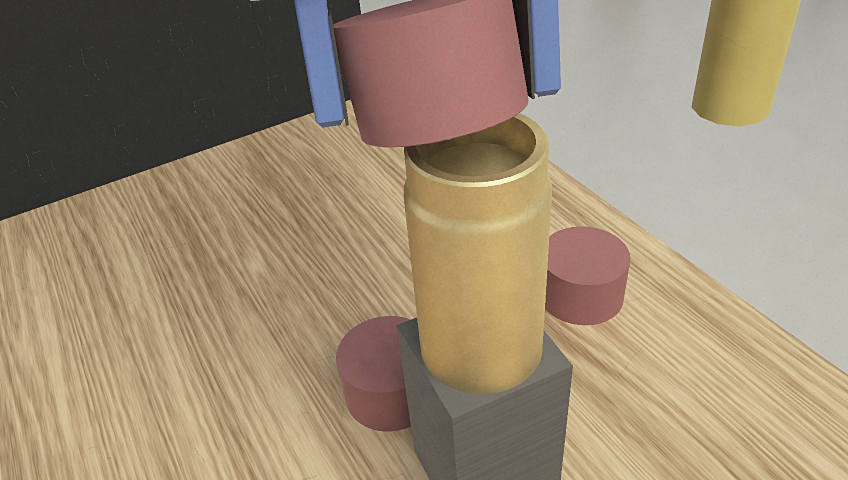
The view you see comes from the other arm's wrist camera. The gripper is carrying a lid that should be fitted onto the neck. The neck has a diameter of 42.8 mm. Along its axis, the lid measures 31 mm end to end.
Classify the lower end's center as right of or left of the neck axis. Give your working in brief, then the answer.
Lower end at [443, 118], neck at [475, 141]
Gap along the axis ≈ 9.7 mm
Pushed straight on, it lands at [445, 147]
Its miss has a component of 30.4 px left
Scale that way ≈ 3.41 px/mm
Offset = 30.4 / 3.41 = 8.9 mm
So: Left
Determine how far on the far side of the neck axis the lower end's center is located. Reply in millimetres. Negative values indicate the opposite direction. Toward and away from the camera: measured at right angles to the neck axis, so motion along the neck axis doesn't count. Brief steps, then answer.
Lower end at [443, 118], neck at [475, 141]
Gap along the axis ≈ 9.7 mm
Pushed straight on, it lands at [445, 147]
Its miss has a component of 4.4 px towards the camera
Scale that way ≈ 1.87 px/mm
Offset = 4.4 / 1.87 = 2.4 mm
So: -2.4
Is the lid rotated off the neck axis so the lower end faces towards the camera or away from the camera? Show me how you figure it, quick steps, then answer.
If it were straight, the lid would be seen about 59° from end-on
It's seen about 77° from end-on
Its tail end leans 77 - 59 = 18° away from the camera, so its lower end points towards the camera
So: Towards
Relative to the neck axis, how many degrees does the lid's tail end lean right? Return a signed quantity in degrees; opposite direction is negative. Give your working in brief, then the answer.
Lower end at [443, 118]
30 mm back along its center line: [420, 10]
If it were straight, that would be at [437, 16]
The difference has a component of 18.3 px left
At about 3.83 px/mm, that's 18.3 / 3.83 = 4.8 mm
Its tail end leans asin(4.8 / 30) = 9° that way, so its lower end points right
So: -9
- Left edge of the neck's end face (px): [406, 145]
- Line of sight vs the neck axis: 57°
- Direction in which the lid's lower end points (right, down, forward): [0.22, 0.90, 0.38]
